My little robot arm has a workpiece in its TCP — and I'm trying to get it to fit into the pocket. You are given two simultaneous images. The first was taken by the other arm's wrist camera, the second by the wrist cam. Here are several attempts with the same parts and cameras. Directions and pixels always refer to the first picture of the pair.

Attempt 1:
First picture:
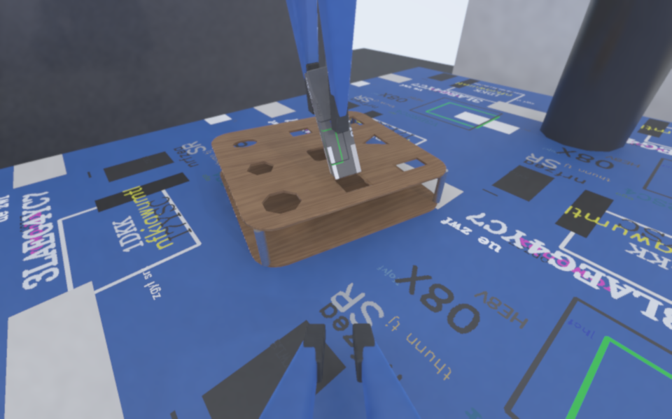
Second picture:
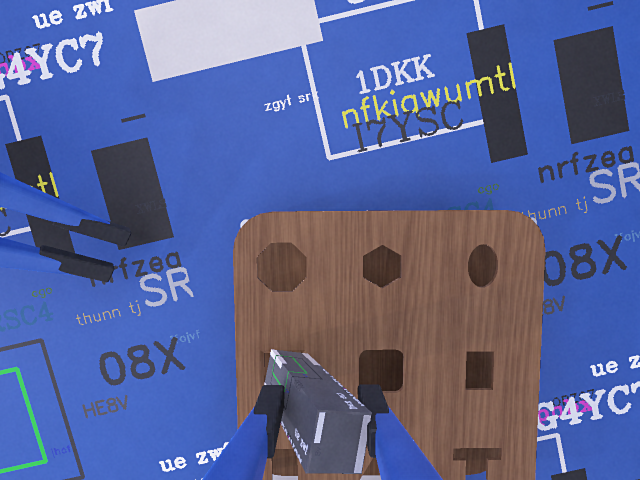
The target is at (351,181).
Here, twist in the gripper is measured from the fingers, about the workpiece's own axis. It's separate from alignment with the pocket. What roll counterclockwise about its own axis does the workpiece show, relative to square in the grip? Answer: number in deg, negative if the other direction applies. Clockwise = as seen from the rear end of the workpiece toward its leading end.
-12
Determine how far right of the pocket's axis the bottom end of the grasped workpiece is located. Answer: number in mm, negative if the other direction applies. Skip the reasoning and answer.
-3.8
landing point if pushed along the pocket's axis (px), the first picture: (345,181)

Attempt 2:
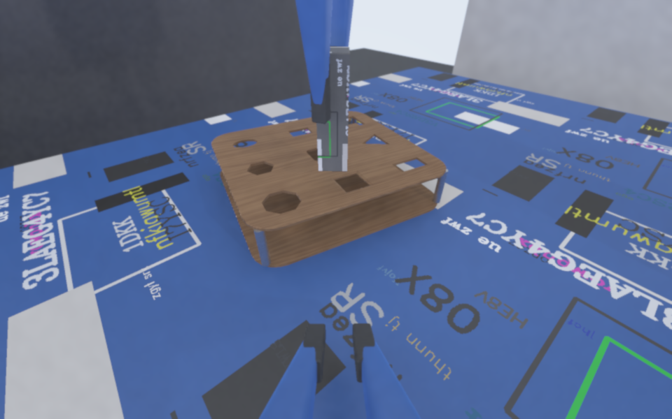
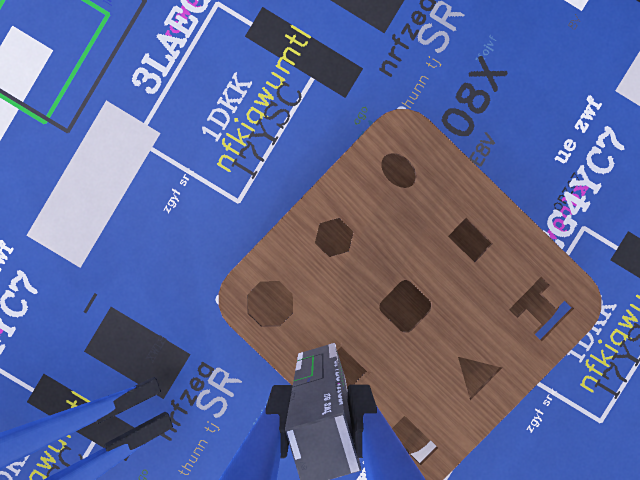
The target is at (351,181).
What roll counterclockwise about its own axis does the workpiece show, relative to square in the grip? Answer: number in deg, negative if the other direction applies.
16
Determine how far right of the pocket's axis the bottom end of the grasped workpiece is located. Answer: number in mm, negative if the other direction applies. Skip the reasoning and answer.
-10.4
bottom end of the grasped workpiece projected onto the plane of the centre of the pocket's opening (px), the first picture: (333,186)

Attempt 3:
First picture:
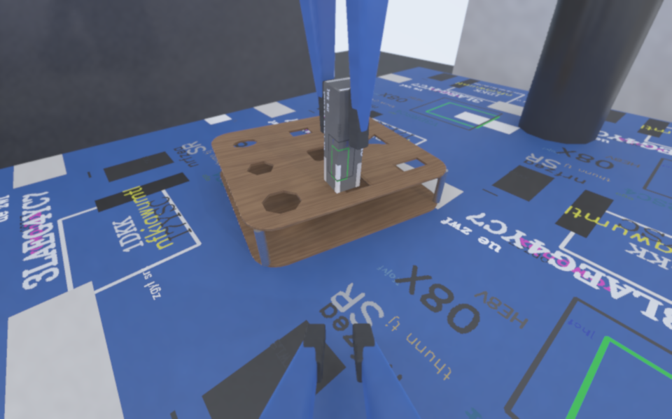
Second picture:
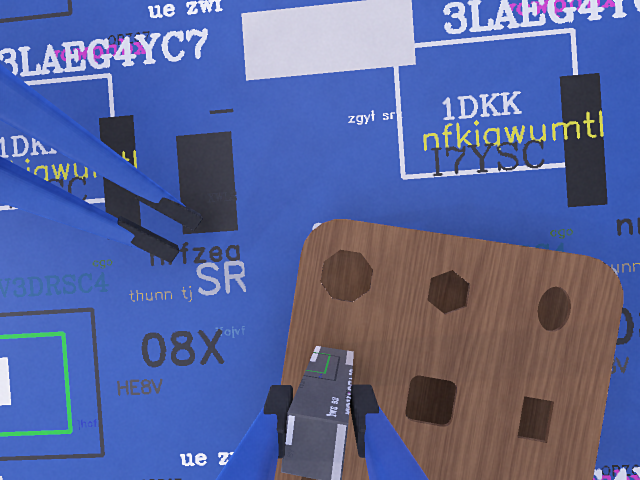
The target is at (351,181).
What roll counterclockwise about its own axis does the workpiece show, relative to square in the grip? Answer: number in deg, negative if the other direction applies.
-7
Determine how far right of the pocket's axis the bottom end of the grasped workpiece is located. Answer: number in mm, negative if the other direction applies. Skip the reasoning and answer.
-5.9
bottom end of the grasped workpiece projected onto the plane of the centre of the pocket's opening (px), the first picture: (341,184)

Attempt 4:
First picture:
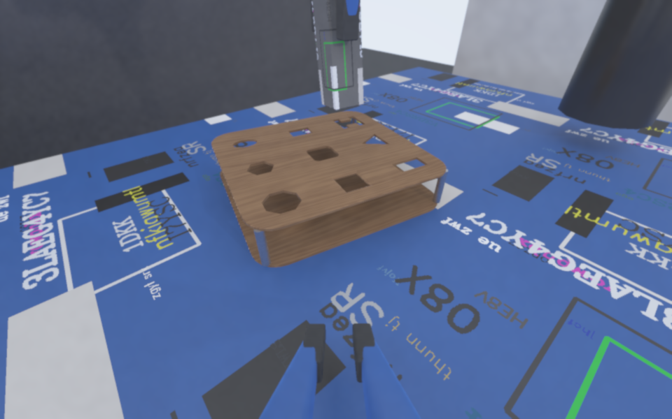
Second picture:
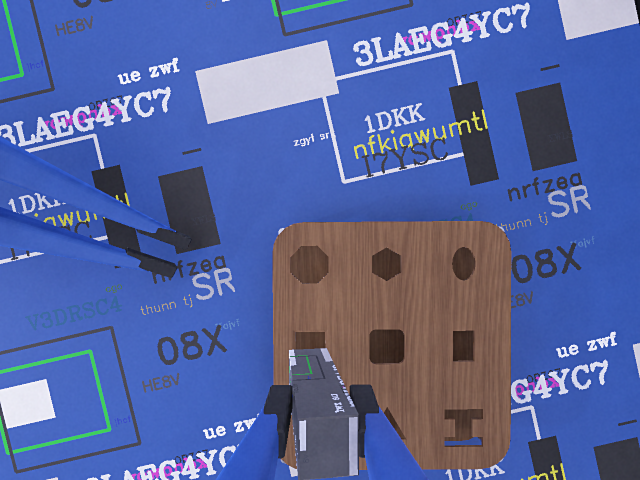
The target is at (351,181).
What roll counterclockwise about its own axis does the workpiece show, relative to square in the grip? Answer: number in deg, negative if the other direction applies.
0
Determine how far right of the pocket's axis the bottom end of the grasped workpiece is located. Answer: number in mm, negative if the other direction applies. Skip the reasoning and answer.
-5.8
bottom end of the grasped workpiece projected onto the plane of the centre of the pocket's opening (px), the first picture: (341,183)

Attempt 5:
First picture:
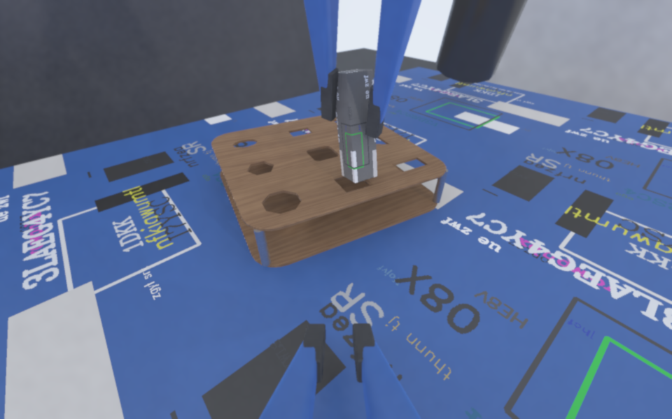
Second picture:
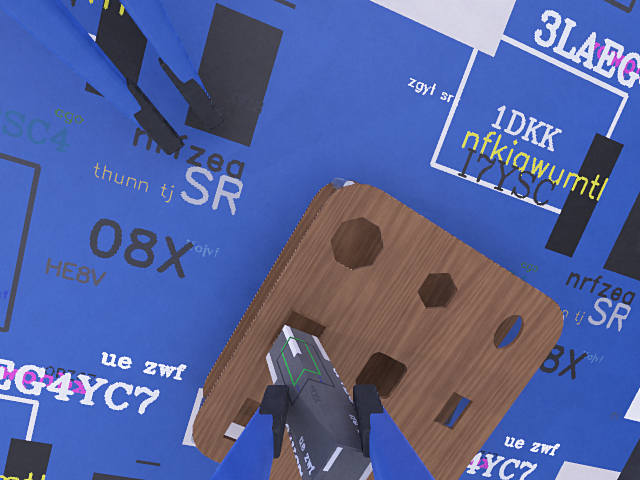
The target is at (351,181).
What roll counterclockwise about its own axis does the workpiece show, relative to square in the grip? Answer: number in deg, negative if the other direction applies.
-32
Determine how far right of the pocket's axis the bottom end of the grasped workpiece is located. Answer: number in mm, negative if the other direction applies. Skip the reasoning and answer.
4.4
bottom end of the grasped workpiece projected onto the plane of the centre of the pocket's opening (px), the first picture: (359,181)

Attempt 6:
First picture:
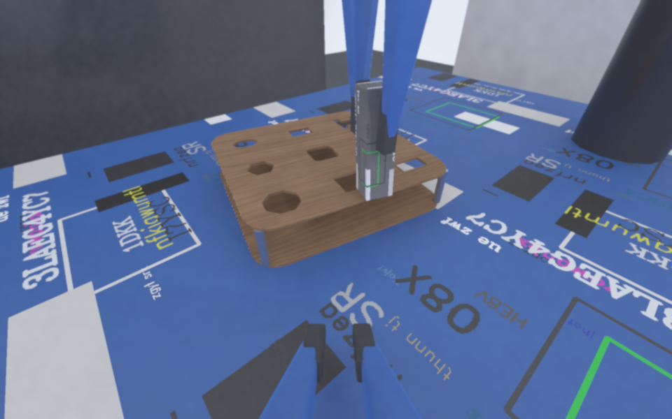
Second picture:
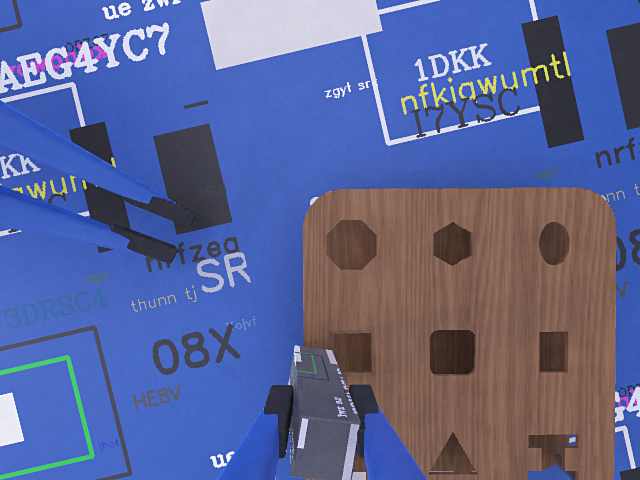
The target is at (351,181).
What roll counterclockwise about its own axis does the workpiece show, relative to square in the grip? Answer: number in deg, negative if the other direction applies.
-10
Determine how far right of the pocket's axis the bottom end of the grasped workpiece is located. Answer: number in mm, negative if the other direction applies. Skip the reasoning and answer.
13.0
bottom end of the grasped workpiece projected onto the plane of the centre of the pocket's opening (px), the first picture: (373,193)
